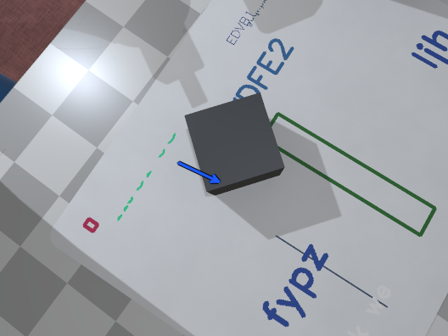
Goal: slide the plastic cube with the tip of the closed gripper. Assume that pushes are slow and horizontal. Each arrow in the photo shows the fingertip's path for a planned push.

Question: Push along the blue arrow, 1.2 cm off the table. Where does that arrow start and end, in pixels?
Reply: From (179, 162) to (218, 181)

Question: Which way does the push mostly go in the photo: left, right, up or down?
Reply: right

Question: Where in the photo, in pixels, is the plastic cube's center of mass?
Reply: (235, 147)

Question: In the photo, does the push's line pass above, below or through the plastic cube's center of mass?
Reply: Below it

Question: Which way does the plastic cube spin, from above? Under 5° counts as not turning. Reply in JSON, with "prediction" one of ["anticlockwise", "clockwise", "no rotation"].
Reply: {"prediction": "anticlockwise"}
